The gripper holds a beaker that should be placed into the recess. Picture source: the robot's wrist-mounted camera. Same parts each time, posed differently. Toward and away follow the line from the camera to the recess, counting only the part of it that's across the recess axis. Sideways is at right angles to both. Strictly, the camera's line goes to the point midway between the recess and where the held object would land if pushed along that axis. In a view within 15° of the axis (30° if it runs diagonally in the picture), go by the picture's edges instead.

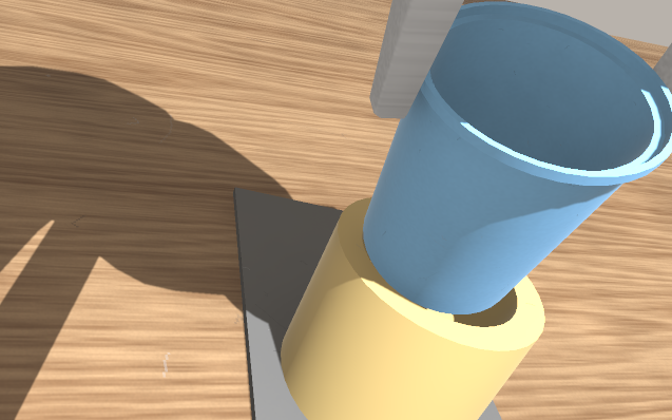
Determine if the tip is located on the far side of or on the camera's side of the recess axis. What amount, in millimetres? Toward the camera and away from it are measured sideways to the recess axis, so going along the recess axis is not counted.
camera's side, 3.8 mm

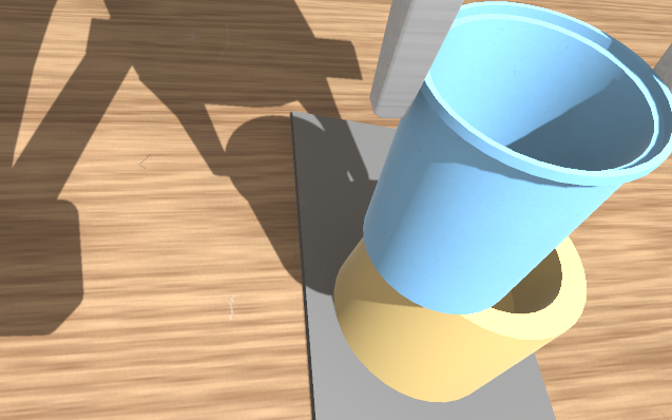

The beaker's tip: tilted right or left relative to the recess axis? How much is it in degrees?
right, 6 deg

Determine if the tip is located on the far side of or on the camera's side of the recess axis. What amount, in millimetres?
camera's side, 19.3 mm
